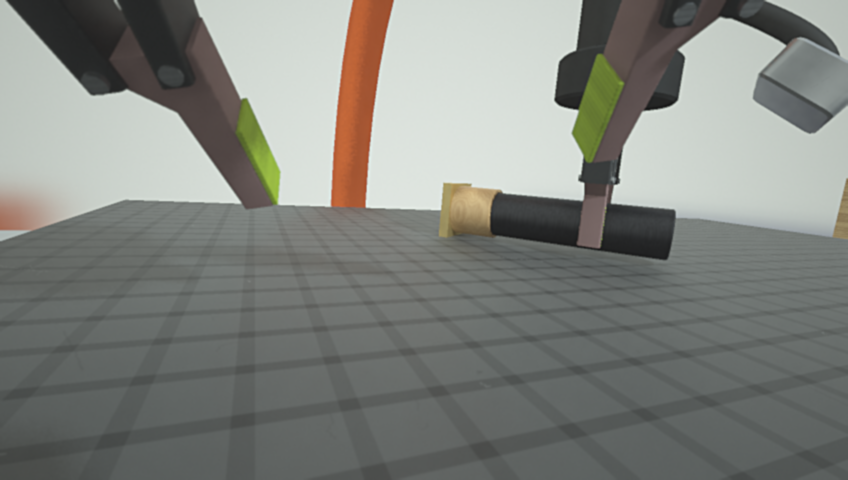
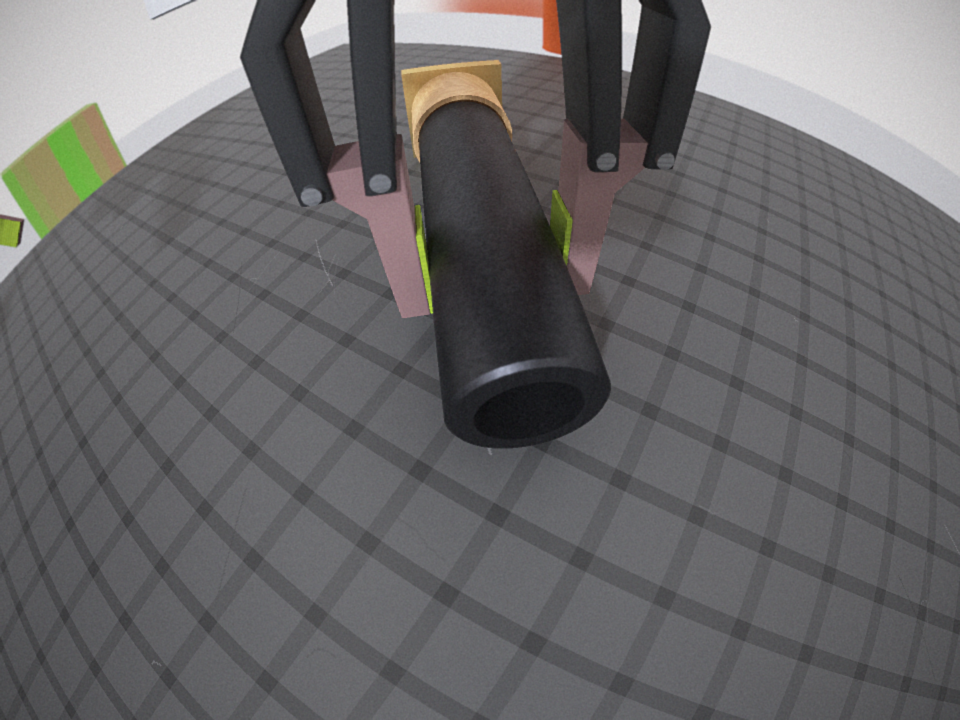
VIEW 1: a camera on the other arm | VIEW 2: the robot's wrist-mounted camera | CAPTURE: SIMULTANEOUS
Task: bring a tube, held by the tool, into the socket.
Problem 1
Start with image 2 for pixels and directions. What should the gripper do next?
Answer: It's lined up and straight, so guide it straight in.

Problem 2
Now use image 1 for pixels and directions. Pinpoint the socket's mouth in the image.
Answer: x=497, y=213

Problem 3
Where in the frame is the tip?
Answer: x=497, y=214

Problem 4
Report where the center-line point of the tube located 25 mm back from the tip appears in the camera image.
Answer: x=527, y=217

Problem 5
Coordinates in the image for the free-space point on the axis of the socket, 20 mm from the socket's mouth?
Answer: x=520, y=216

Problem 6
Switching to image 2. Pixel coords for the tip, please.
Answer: x=462, y=141

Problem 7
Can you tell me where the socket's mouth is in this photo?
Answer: x=463, y=140

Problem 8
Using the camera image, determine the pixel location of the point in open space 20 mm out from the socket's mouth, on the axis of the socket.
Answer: x=469, y=162

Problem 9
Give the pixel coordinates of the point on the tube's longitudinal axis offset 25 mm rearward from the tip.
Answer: x=470, y=169

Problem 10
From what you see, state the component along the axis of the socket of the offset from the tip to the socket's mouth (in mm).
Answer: 0.2

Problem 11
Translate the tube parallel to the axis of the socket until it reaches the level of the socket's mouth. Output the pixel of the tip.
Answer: x=462, y=140

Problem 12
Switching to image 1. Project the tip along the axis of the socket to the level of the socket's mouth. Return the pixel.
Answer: x=496, y=214

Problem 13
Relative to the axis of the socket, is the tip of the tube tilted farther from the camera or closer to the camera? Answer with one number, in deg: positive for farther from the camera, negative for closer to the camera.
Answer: 0.2

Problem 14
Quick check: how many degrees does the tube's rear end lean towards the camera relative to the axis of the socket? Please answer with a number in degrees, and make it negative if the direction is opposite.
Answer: 0.2
